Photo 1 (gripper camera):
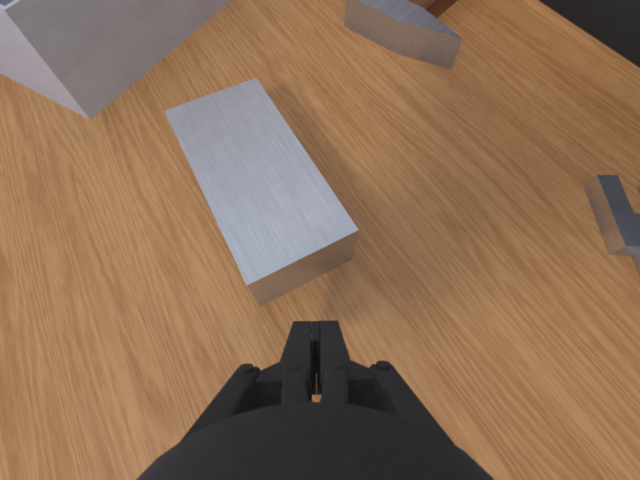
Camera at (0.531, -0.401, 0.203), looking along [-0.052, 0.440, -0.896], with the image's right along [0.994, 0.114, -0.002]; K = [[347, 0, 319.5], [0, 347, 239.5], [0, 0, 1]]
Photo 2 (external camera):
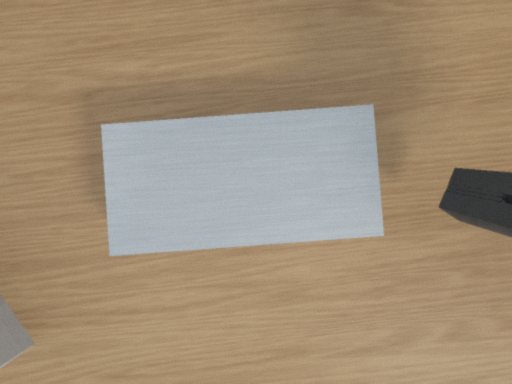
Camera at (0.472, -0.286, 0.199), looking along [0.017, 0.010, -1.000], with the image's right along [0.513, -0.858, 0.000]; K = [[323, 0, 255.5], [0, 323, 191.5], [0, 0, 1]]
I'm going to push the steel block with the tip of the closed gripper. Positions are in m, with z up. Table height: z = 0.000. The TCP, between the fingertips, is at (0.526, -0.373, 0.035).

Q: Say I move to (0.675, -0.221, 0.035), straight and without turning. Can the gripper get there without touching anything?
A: Yes.
